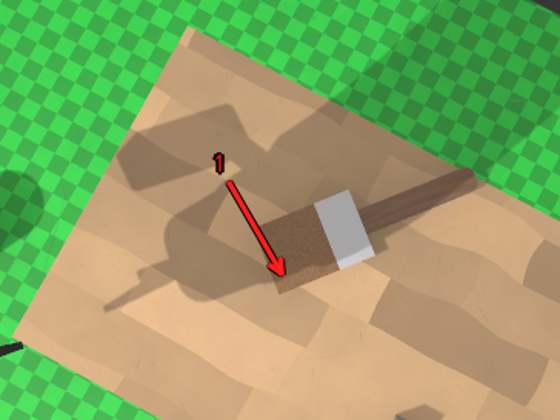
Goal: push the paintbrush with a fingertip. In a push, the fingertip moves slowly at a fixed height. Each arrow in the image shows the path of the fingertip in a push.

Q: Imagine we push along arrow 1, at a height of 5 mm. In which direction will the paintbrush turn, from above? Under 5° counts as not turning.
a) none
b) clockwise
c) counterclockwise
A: c
